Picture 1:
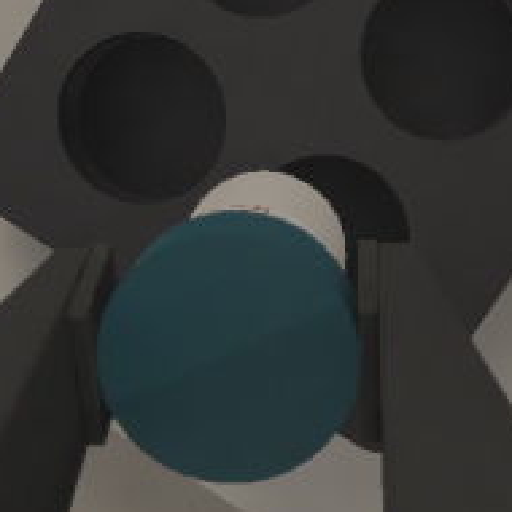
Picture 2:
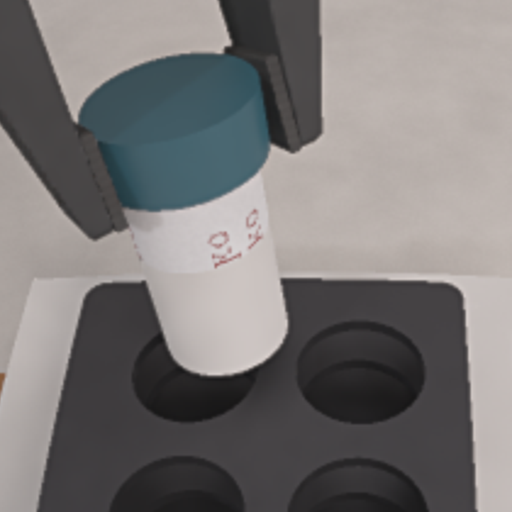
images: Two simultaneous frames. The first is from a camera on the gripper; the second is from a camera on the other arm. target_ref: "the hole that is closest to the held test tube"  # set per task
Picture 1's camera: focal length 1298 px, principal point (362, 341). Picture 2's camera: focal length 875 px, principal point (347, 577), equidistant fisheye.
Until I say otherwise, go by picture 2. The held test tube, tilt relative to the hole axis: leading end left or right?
right

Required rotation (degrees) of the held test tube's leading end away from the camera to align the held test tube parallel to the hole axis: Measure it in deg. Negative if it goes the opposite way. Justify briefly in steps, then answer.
Leading end at (228, 333)
50 mm back along its center line: (175, 128)
If it were straight, that would be at (195, 142)
The difference has a component of 20.0 px away from the camera
At about 3.56 px/mm, that's 20.0 / 3.56 = 5.6 mm
Its tail end leans asin(5.6 / 50) = 6° that way, so its leading end points toward the camera
Final answer: +6

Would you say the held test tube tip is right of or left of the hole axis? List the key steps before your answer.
Leading end at (228, 333), hole at (194, 369)
Gap along the axis ≈ 4.1 mm
Pushed straight in, it lands at (230, 346)
Its miss has a component of 39.7 px right
Scale that way ≈ 4.86 px/mm
Offset = 39.7 / 4.86 = 8.2 mm
Final answer: right

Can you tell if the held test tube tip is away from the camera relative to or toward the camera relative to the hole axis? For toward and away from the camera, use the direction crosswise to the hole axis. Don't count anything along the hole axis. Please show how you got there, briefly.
Leading end at (228, 333), hole at (194, 369)
Gap along the axis ≈ 4.1 mm
Pushed straight in, it lands at (230, 346)
Its miss has a component of 15.1 px away from the camera
Scale that way ≈ 3.76 px/mm
Offset = 15.1 / 3.76 = 4.0 mm
Final answer: away
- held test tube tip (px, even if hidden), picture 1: (265, 250)
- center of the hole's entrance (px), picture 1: (325, 239)
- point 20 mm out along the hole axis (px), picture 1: (319, 252)
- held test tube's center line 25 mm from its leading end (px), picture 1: (252, 291)
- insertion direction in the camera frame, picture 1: [0.02, -0.17, 0.99]
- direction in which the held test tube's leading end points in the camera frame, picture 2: [0.08, 0.48, 0.88]
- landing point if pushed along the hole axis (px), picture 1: (268, 247)
